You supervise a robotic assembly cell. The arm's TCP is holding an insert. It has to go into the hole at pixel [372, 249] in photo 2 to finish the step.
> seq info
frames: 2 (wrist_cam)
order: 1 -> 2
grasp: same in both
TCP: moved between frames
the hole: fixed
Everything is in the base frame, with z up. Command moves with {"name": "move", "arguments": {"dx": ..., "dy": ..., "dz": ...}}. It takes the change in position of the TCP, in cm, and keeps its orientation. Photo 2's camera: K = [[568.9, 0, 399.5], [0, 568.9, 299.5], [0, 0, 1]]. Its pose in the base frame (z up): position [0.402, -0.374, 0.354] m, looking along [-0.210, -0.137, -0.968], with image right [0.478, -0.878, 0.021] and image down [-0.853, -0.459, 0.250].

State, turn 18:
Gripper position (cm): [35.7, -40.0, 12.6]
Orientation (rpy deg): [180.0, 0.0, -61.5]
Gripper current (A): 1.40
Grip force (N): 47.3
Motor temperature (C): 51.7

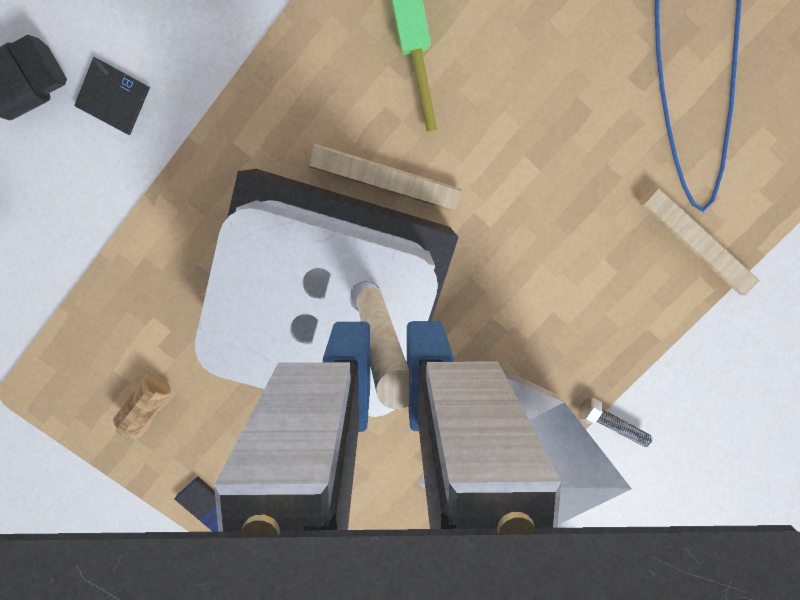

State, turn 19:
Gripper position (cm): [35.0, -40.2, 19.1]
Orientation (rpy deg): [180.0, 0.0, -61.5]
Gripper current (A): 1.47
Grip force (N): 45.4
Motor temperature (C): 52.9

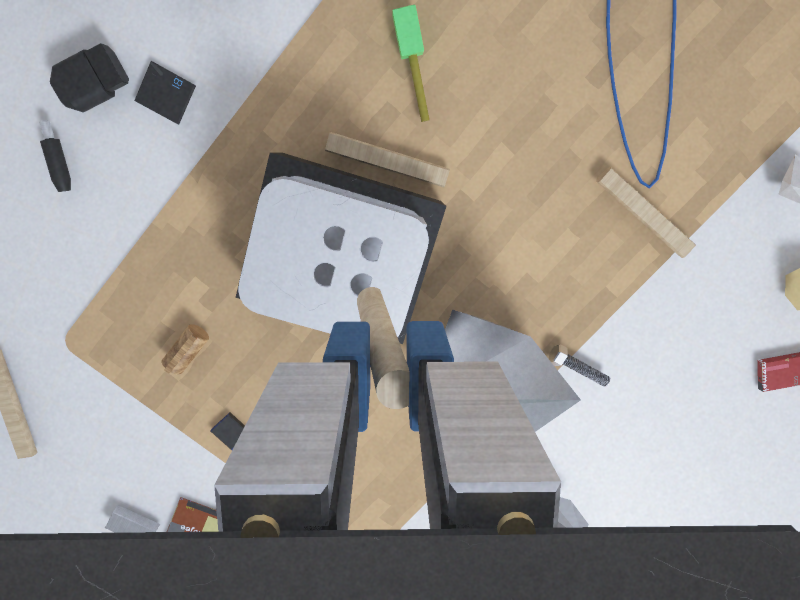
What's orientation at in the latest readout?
[180.0, 0.0, -61.5]

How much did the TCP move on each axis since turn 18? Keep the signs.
[-0.7, -0.2, 6.5]

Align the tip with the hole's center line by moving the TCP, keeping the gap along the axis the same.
{"name": "move", "arguments": {"dx": 0.7, "dy": 0.5, "dz": 0.0}}

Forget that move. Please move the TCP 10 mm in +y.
{"name": "move", "arguments": {"dx": 0.0, "dy": 1.0, "dz": 0.0}}
